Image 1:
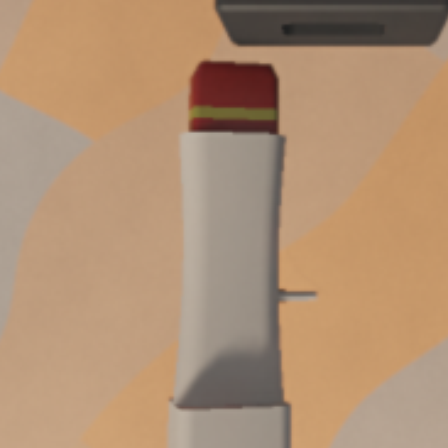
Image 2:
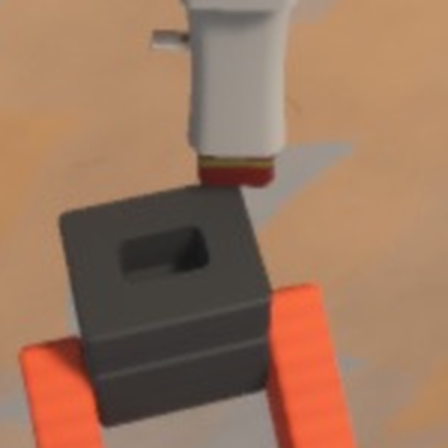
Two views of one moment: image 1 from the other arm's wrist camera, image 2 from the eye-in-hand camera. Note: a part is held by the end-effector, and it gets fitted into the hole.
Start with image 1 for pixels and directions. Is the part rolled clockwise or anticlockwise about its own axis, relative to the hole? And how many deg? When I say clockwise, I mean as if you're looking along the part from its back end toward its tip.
16 degrees clockwise

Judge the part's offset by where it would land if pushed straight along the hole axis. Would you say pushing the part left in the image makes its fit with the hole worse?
Yes

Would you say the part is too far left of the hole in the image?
Yes

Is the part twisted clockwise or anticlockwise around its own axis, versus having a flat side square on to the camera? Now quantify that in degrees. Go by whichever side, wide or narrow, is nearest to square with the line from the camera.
10 degrees clockwise

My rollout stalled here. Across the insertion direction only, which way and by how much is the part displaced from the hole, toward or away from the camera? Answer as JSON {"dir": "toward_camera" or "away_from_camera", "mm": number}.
{"dir": "away_from_camera", "mm": 7}

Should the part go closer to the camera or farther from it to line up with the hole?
Closer

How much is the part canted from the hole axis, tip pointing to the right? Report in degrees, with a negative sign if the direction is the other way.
0
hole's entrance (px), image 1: [333, 30]
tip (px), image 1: [234, 65]
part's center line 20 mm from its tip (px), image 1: [231, 266]
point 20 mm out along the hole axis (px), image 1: [333, 244]
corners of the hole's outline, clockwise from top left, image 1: [280, 23], [387, 23], [384, 36], [283, 36]
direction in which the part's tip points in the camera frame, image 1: [0.00, -0.99, 0.15]
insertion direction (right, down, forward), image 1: [0.00, -0.99, 0.15]
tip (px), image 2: [235, 173]
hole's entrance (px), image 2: [163, 254]
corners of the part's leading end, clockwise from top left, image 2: [204, 159], [267, 160], [267, 187], [203, 186]
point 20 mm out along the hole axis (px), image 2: [155, 148]
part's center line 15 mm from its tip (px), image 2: [236, 91]
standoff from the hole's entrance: 2 mm
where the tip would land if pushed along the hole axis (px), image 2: [235, 183]
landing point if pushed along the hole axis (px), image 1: [234, 44]

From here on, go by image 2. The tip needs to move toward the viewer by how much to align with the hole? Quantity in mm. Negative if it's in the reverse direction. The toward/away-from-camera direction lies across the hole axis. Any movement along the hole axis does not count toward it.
9

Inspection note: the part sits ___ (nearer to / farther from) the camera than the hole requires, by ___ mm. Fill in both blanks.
Farther from, 9 mm
